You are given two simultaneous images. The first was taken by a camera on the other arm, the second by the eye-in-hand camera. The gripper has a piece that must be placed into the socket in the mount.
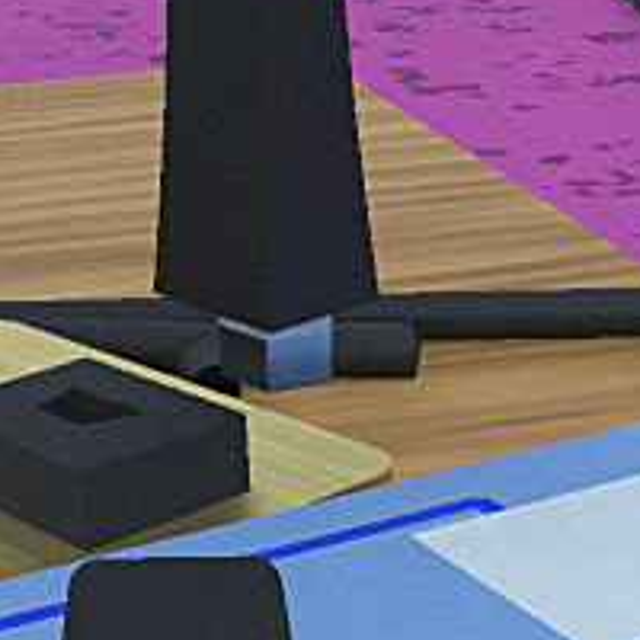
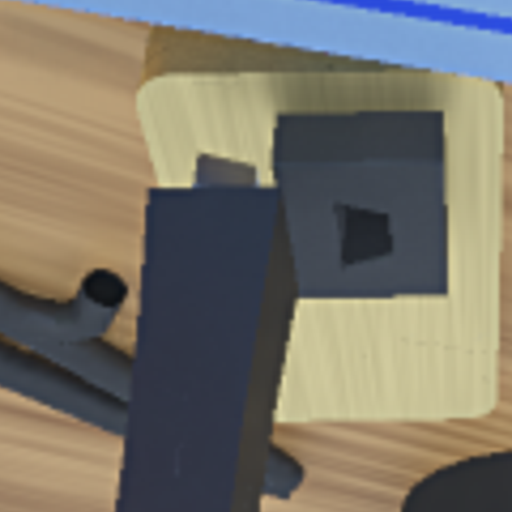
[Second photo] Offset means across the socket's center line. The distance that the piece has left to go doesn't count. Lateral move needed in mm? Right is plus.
13.0 mm
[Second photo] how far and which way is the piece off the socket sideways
13.0 mm left
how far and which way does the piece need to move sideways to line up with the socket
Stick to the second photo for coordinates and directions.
13.0 mm right
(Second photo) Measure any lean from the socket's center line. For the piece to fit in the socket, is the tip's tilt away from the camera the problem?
Yes
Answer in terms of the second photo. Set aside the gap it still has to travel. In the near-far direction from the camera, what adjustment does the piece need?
Move it farther from the camera.
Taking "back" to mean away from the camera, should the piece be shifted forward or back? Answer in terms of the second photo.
back
